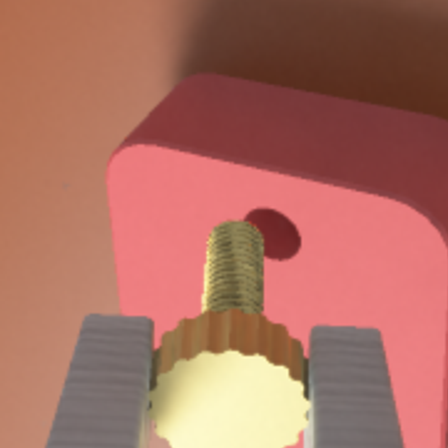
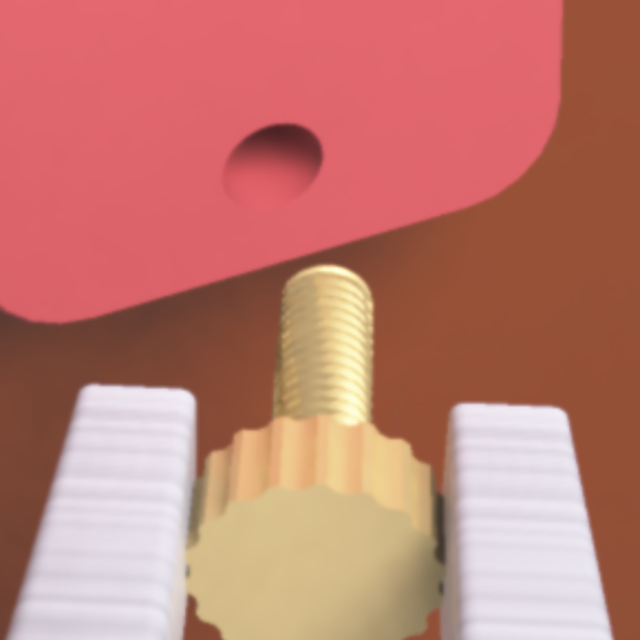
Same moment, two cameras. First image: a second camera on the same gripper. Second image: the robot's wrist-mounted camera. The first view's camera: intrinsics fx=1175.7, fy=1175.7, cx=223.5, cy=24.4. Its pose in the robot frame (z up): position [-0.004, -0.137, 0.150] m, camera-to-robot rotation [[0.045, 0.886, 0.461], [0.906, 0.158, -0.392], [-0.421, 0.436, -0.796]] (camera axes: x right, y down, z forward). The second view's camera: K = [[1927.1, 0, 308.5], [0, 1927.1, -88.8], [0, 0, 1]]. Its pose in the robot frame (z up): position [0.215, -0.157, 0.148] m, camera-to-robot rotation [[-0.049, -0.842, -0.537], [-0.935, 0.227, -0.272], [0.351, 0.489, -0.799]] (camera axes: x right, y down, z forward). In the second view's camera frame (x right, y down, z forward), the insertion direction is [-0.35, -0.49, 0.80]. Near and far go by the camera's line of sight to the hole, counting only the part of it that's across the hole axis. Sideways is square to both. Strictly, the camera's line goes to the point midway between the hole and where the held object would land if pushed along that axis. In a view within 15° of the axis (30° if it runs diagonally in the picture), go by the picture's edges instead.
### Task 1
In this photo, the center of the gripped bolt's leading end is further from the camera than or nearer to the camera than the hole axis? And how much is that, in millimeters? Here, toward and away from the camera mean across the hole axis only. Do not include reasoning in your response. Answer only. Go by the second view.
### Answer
further, 6.4 mm

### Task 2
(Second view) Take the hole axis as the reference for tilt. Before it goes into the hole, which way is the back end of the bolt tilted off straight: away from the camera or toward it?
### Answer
The back end is tilted 10.1° toward the camera.

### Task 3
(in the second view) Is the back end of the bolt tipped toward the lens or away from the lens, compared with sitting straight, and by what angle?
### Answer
Toward the lens, 10.1°

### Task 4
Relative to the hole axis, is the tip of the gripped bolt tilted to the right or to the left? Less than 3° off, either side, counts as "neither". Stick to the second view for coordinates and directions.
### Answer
right

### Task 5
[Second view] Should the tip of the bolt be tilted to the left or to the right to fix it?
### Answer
The tip should be tilted to the left.
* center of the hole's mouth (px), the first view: x=271, y=234
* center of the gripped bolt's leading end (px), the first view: x=235, y=240
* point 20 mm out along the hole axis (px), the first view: x=214, y=319
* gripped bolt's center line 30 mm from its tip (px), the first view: x=228, y=409
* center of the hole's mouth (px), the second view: x=273, y=167
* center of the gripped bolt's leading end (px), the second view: x=326, y=298
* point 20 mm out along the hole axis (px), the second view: x=356, y=315
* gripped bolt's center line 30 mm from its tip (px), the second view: x=314, y=578
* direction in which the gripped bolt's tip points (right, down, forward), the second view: [0.04, -0.50, 0.86]
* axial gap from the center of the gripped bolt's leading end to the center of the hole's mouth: 10.8 mm
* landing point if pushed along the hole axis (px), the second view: x=284, y=221
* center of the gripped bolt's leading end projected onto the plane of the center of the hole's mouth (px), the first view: x=266, y=197

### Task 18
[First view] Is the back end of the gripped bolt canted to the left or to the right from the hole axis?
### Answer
right

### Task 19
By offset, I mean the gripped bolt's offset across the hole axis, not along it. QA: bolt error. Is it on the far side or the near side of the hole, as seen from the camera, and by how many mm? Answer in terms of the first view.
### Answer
Near side, 5.4 mm

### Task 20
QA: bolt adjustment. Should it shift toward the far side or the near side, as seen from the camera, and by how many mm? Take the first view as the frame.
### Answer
Far side, 5.4 mm
